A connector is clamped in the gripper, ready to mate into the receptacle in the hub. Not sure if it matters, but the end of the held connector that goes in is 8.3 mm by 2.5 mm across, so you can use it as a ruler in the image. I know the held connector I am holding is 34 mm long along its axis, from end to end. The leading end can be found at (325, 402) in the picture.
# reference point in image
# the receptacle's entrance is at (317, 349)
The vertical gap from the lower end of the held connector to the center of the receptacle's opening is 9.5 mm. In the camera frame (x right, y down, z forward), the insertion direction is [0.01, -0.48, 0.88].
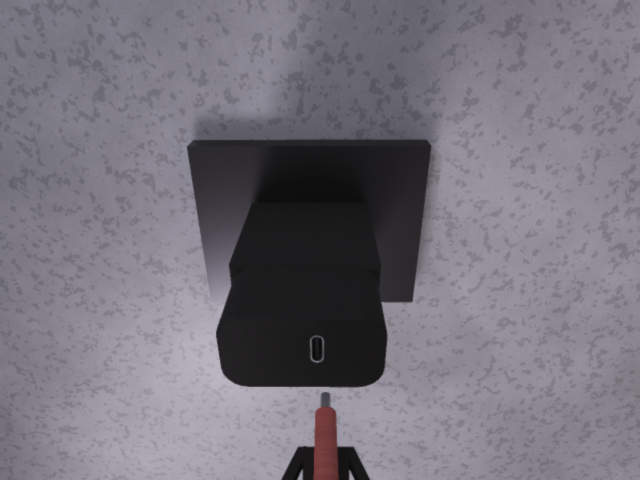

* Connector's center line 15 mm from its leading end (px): (325, 456)
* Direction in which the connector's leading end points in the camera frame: [0.01, -0.48, 0.88]
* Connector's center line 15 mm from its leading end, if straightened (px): (325, 456)
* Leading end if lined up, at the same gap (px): (316, 375)
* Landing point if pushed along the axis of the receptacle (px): (325, 374)
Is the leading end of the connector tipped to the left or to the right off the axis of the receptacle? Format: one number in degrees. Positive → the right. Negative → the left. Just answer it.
0
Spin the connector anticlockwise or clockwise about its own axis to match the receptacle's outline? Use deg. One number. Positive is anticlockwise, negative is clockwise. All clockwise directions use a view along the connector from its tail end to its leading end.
0
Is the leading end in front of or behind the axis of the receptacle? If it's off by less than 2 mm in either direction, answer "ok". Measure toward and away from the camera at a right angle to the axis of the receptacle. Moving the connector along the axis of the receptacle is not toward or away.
Behind
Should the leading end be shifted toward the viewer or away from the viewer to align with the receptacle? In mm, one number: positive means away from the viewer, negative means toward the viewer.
-9
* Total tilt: 0°
